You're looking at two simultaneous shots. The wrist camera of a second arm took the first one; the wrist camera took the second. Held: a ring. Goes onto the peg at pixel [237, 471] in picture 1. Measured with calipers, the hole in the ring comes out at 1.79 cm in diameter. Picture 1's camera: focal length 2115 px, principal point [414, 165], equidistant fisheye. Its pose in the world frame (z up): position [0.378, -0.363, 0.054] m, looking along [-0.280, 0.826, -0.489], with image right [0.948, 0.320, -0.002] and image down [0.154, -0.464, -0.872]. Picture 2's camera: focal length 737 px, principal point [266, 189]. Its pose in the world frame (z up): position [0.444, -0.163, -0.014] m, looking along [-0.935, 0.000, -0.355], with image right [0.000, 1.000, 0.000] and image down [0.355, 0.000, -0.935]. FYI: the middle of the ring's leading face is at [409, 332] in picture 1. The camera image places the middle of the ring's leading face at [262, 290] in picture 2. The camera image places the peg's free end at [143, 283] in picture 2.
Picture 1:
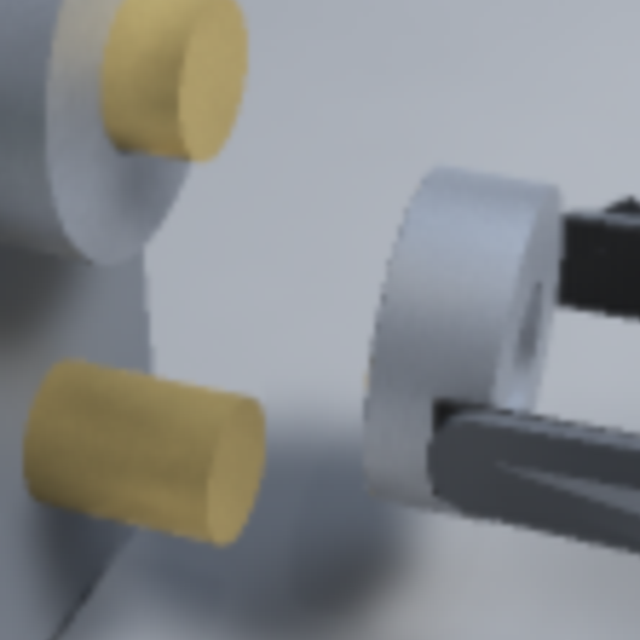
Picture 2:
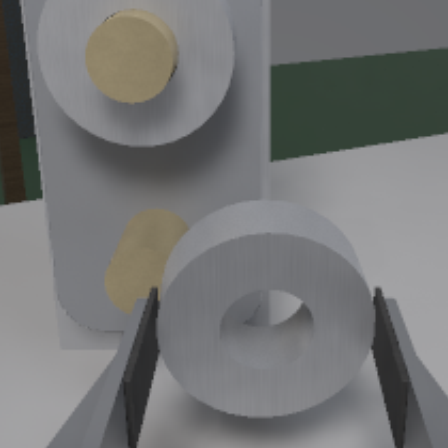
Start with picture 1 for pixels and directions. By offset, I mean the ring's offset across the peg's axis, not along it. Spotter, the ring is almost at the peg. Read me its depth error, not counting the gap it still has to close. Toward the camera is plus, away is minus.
-18 mm
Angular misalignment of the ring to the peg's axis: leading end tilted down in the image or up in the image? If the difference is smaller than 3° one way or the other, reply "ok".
ok
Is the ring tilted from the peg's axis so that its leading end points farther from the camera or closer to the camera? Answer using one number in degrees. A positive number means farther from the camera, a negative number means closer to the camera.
-5
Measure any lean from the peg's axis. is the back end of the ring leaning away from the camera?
yes
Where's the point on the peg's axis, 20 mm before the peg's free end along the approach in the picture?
[404, 506]
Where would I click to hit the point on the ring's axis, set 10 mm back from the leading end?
[489, 347]
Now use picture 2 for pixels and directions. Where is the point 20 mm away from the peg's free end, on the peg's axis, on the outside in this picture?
[127, 331]
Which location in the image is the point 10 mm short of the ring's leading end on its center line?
[265, 317]
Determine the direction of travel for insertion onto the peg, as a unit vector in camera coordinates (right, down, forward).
[0.00, -0.36, 0.93]
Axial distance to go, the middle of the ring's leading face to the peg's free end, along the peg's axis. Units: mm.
12 mm
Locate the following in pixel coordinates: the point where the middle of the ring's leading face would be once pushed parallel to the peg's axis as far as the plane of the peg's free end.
[262, 264]
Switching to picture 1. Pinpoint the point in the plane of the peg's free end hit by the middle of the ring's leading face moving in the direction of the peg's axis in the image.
[319, 315]
